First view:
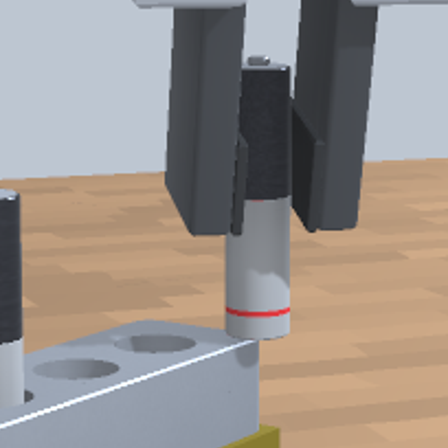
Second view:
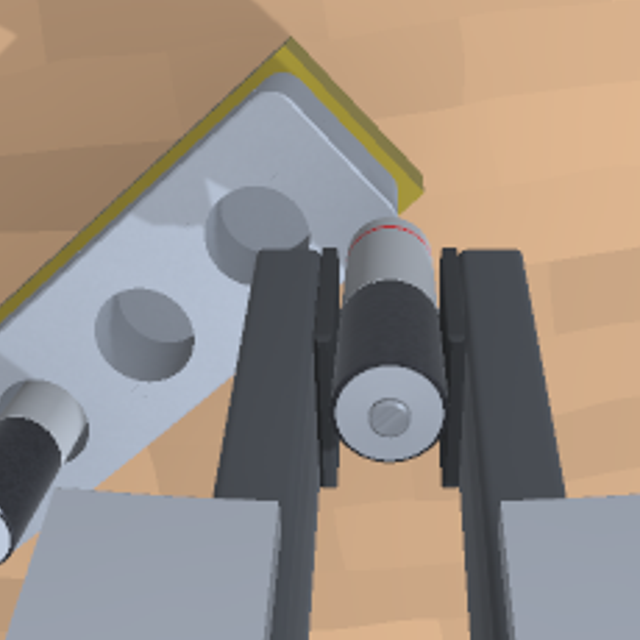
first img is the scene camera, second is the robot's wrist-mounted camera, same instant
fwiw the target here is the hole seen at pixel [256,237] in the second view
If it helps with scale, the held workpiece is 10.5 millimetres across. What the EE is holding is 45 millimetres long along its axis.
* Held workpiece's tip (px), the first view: (257, 333)
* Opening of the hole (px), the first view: (155, 343)
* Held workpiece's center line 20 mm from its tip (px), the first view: (258, 213)
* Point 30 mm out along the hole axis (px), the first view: (153, 160)
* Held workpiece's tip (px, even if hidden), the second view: (389, 255)
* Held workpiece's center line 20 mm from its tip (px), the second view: (389, 314)
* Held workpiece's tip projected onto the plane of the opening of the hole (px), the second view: (389, 253)
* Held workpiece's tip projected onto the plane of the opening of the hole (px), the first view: (257, 340)
